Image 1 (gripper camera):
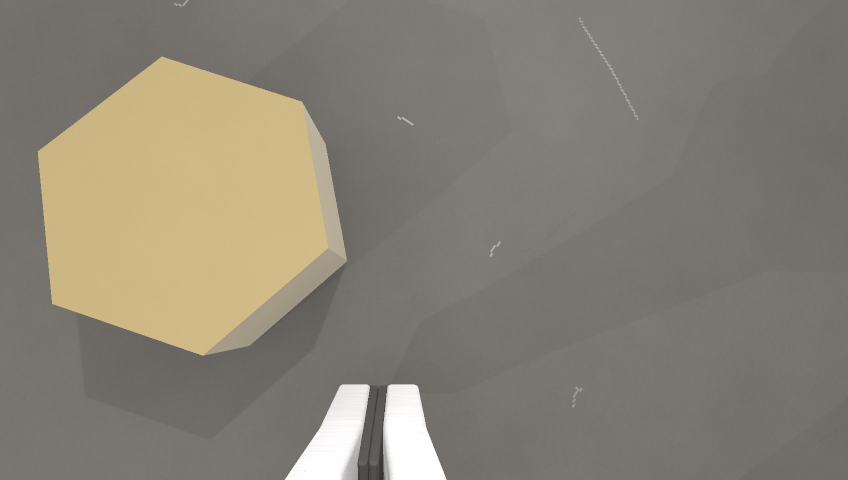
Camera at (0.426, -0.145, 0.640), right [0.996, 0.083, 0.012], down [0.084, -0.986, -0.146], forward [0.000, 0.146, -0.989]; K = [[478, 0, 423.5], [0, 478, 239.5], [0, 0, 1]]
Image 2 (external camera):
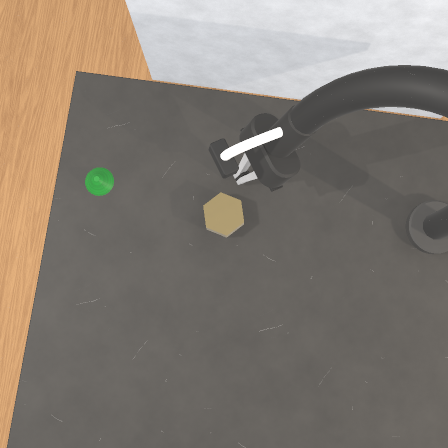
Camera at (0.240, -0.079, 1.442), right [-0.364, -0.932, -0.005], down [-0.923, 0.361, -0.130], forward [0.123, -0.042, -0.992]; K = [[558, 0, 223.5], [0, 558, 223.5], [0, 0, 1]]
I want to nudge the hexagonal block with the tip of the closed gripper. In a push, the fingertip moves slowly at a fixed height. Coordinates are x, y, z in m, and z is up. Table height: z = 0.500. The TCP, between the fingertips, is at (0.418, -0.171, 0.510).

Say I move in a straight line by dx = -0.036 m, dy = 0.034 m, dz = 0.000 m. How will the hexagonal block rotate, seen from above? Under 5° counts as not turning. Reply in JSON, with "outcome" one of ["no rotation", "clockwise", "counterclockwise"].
{"outcome": "no rotation"}

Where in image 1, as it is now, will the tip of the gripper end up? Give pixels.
(260, 266)

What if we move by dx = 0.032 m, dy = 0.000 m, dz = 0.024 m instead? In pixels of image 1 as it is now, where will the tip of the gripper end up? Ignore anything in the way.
(518, 443)

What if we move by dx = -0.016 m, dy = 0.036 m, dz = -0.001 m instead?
(332, 267)

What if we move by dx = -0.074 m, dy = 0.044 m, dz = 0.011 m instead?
(100, 209)
